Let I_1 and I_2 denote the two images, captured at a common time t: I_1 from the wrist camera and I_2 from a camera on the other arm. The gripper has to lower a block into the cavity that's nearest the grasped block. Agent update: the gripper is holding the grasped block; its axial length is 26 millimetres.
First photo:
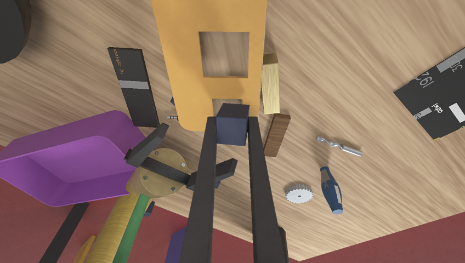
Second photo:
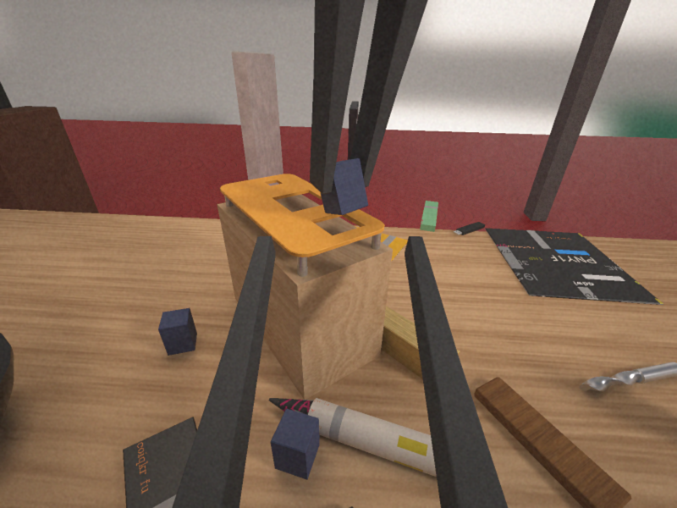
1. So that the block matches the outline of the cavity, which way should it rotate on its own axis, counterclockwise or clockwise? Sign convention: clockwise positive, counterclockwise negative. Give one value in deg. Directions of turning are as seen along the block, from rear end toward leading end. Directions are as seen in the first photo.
-1
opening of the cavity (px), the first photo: (226, 111)
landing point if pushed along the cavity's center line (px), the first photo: (236, 110)
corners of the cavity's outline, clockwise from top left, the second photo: (312, 220), (341, 212), (363, 225), (332, 234)
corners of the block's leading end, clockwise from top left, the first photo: (223, 103), (248, 105), (247, 128), (223, 126)

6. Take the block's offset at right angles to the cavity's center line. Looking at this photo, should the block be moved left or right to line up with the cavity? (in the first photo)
It should be moved left.

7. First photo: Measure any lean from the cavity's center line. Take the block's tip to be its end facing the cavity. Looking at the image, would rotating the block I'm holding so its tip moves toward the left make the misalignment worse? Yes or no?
No

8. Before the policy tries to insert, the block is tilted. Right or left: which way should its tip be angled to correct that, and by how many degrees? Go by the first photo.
Left, 6 degrees
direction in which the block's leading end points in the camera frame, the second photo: [0.22, 0.92, 0.33]
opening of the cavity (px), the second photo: (337, 222)
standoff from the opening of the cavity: 6.0 mm
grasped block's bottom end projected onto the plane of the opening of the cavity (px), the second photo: (346, 219)
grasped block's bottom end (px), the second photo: (346, 209)
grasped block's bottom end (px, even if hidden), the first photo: (235, 116)
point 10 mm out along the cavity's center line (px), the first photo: (225, 120)

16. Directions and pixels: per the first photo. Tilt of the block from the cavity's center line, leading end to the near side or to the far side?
far side

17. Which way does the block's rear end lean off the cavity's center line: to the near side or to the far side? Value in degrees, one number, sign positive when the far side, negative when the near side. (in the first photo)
-17

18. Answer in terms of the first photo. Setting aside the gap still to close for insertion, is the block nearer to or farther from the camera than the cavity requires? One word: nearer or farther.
nearer

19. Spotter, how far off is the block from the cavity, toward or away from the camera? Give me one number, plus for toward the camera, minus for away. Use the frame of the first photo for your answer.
+1.5 mm
